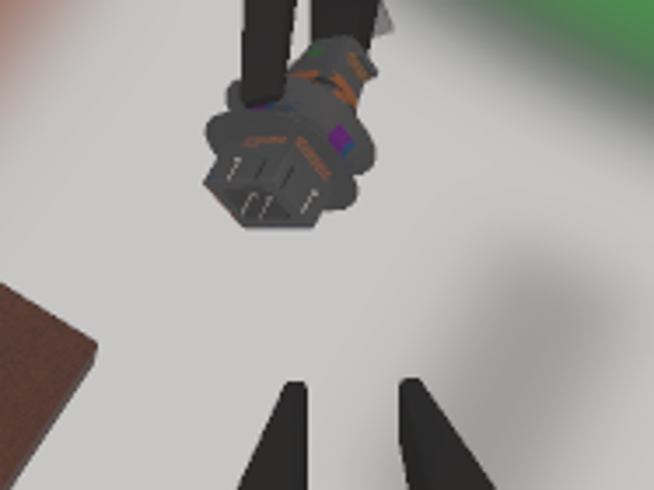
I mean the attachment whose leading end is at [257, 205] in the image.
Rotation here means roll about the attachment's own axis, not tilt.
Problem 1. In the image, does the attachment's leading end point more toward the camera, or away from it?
toward

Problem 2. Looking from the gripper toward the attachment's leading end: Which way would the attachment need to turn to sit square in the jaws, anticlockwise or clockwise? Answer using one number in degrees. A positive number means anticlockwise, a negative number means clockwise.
10

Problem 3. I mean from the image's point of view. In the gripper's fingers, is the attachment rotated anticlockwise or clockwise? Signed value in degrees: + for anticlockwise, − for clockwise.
10

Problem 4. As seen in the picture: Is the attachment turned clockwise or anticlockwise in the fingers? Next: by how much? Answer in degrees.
anticlockwise, 10 degrees
